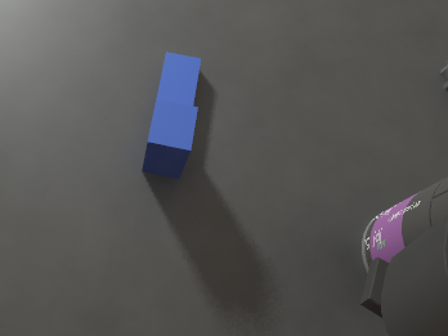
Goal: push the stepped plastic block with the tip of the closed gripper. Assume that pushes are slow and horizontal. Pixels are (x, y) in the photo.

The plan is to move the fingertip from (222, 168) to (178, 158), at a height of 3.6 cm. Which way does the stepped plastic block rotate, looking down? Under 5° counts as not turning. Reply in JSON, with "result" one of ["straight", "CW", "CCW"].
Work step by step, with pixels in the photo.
In the photo, it goes mostly left.
The center of mass is at (171, 123). Projected to the push's height, it's at (173, 115).
The push's line passes below the center of mass.
Pushing left, below the center of mass, turns it clockwise.
Answer: {"result": "CW"}
